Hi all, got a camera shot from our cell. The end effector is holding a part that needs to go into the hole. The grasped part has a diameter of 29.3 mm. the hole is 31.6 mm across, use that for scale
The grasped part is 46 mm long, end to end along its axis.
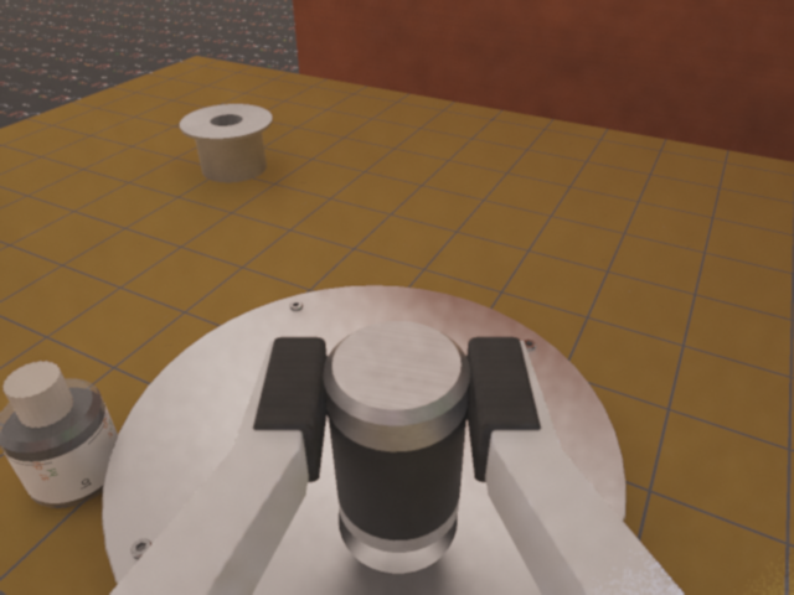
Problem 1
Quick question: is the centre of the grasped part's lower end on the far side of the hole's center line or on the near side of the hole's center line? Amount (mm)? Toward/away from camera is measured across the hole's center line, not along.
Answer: near side, 5.1 mm

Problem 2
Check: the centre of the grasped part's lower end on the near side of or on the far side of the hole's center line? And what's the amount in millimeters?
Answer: near side, 5.1 mm

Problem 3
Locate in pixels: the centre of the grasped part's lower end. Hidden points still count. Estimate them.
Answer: (399, 501)

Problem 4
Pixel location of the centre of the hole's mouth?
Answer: (397, 515)

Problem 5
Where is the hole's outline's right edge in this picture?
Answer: (457, 515)

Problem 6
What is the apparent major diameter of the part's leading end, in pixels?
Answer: 104 px

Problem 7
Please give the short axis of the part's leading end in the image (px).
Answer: 90 px

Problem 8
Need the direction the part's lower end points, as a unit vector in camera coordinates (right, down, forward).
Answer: [0.01, 0.79, 0.61]

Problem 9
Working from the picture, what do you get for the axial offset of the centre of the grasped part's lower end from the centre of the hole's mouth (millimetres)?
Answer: 13.9 mm

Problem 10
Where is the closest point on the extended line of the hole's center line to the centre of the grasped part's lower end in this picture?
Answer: (398, 483)

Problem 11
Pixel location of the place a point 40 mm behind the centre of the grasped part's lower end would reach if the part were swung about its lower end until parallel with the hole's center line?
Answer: (399, 384)

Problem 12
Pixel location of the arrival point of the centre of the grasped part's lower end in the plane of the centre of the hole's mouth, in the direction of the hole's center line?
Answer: (398, 533)
